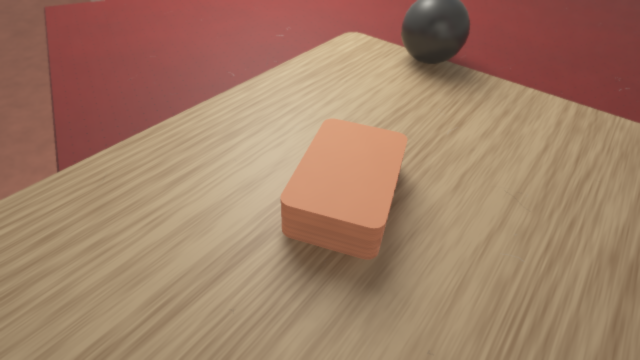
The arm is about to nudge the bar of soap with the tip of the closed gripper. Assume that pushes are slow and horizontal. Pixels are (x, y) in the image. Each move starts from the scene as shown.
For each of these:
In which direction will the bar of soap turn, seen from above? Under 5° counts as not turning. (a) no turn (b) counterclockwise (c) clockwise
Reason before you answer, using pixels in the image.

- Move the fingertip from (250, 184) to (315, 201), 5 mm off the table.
Center of mass: (348, 180)
Looking along the push, its line passes 16 mm right of the center of mass.
Pushing on the right turns it counterclockwise.
Answer: b

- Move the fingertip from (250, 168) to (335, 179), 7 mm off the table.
Center of mass: (348, 180)
Looking along the push, its line passes 6 mm left of the center of mass.
Pushing on the left turns it clockwise.
Answer: c
